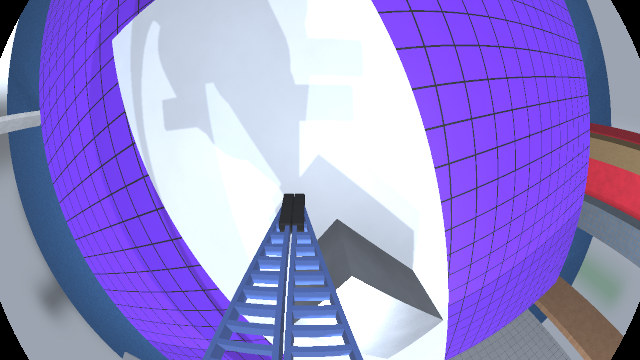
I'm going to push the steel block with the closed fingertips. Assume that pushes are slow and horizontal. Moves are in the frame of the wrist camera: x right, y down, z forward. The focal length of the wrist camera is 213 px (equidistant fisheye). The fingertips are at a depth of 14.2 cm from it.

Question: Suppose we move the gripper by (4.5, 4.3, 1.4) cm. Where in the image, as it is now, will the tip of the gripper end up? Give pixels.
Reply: (355, 251)

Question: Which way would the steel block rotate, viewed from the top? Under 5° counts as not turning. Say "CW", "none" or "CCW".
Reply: CW
